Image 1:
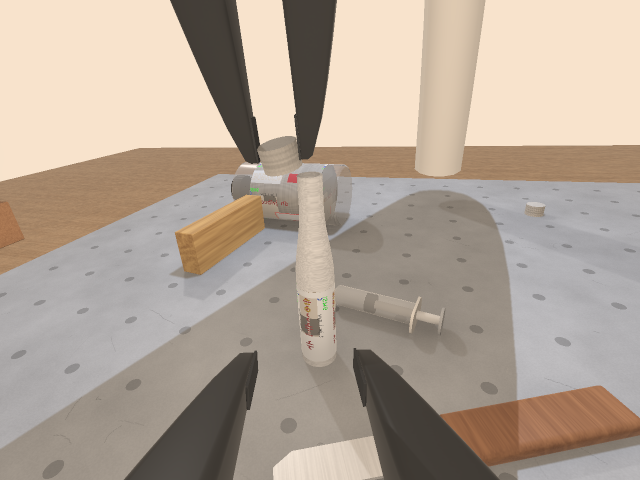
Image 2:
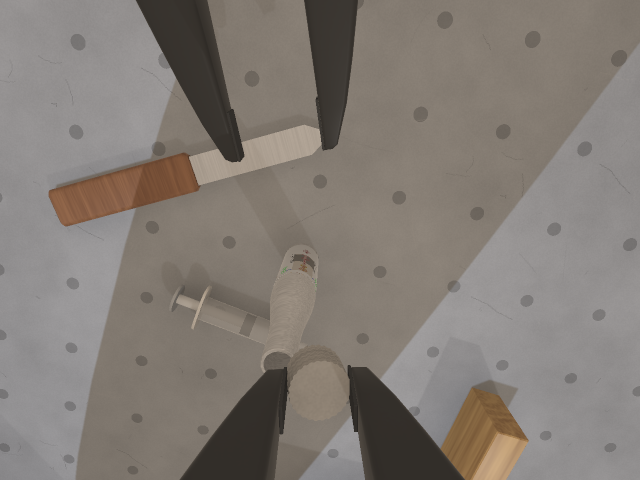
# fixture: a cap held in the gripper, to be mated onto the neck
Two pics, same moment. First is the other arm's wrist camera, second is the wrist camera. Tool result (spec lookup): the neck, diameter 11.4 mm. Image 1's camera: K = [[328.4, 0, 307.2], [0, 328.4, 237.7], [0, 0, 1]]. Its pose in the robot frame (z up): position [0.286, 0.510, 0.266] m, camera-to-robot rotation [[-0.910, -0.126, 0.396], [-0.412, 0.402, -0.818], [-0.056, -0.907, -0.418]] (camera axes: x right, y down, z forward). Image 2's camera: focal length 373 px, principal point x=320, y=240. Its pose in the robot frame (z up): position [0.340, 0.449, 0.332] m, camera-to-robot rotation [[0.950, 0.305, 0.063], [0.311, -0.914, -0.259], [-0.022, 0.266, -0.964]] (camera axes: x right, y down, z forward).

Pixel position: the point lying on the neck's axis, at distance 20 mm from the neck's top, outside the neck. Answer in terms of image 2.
x=268, y=410

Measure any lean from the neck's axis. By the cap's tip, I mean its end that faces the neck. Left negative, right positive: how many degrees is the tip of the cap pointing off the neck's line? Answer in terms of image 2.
-9°

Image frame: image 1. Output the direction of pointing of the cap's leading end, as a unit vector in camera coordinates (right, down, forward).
[0.24, 0.82, 0.53]

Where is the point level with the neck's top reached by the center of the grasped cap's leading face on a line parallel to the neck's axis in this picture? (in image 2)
x=314, y=365

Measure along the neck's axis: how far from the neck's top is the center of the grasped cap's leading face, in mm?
3 mm

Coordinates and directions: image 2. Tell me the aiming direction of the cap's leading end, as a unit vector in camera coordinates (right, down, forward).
[-0.15, -0.11, 0.98]

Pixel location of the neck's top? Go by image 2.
x=278, y=364

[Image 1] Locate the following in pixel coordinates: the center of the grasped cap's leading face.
x=283, y=167

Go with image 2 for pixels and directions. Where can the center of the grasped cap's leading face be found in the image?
x=314, y=372

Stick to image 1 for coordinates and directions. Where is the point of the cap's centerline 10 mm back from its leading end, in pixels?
x=277, y=146

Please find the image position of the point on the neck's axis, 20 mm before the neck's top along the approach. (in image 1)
x=306, y=127

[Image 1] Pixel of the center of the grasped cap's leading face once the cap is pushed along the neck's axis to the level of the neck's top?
x=284, y=175

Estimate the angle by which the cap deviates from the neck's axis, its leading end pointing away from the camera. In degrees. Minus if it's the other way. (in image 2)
10

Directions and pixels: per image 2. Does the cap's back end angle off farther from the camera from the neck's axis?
No

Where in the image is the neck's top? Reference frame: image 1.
x=309, y=174

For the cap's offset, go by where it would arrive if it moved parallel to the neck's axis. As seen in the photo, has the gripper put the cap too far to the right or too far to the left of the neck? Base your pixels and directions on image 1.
It has put it too far to the left.

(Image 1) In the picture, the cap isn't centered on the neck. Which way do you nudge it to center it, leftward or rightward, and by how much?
Rightward, 11 mm
